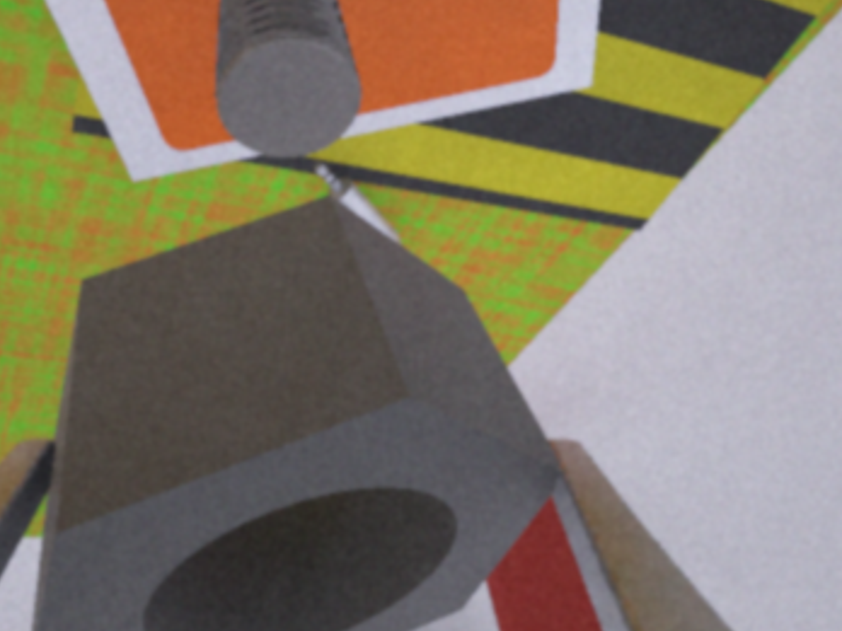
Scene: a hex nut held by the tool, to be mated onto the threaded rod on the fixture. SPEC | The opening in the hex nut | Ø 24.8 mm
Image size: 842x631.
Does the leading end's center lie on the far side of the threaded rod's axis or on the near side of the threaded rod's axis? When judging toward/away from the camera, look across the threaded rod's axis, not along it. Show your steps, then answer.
Leading end at (266,359), threaded rod at (290,103)
Gap along the axis ≈ 42.6 mm
Pushed straight on, it lands at (257,118)
Its miss has a component of 12.4 px to the far side
Scale that way ≈ 5.11 px/mm
Offset = 12.4 / 5.11 = 2.4 mm
=> Far side

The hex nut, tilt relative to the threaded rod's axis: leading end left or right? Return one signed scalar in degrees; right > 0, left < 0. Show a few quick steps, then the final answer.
Leading end at (266,359)
20 mm back along its center line: (308,575)
If it were straight, that would be at (274,589)
The difference has a component of 35.0 px right
At about 12.92 px/mm, that's 35.0 / 12.92 = 2.7 mm
Its tail end leans asin(2.7 / 20) = 8° that way, so its leading end points left
=> -8

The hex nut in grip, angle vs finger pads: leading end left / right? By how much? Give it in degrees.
15° left

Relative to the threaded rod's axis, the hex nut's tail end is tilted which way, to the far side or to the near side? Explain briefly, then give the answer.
If it were straight, the hex nut would be seen about 57° from end-on
It's seen about 54° from end-on
Its tail end leans 57 - 54 = 3° to the near side, so its leading end points to the far side
=> Near side

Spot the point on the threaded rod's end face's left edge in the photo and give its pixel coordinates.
(220,108)

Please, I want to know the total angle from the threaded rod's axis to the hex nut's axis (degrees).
8
